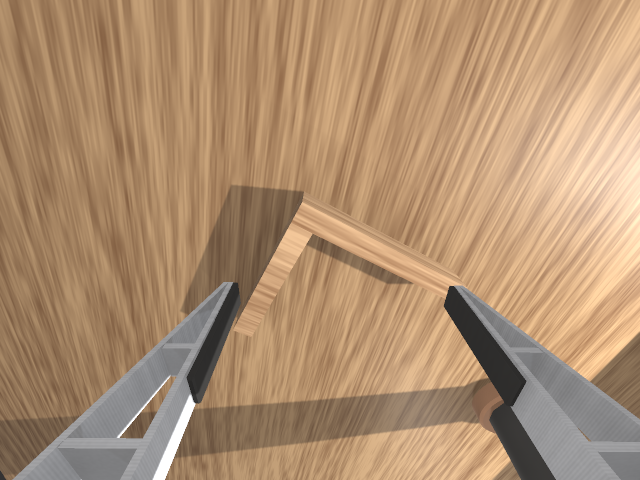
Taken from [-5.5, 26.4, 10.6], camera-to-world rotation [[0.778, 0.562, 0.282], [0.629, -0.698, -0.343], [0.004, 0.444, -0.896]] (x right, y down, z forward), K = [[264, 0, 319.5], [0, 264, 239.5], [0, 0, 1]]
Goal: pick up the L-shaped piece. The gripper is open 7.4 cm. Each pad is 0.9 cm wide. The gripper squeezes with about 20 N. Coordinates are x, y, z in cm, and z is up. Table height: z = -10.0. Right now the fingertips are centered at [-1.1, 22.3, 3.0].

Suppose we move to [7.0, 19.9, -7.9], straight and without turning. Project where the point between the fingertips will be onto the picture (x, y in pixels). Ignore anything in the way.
[385, 278]

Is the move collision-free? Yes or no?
No

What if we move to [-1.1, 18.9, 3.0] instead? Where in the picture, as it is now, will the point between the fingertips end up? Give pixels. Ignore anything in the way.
[287, 347]

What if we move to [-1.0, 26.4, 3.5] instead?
[441, 218]
